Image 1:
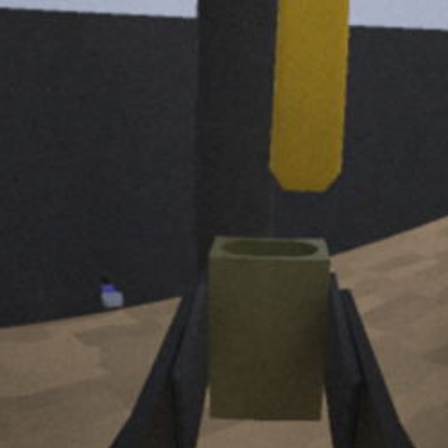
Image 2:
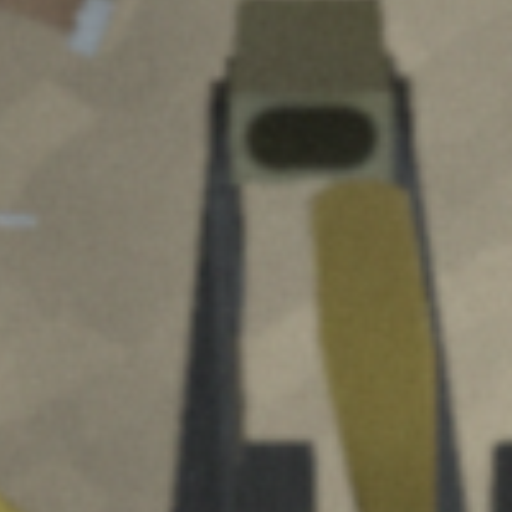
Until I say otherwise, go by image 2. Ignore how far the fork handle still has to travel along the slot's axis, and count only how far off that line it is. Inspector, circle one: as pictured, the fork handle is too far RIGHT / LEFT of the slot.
Right

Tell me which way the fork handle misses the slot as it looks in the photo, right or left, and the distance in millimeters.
Right, 6.4 millimeters

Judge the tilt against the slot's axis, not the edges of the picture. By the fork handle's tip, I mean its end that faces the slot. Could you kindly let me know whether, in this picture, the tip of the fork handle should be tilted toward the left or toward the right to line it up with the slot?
The tip should be tilted toward the right.

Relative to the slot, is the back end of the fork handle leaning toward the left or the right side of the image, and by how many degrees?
Toward the right side, 2 degrees

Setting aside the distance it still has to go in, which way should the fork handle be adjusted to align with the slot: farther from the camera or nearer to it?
Nearer

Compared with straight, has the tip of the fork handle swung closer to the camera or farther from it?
closer
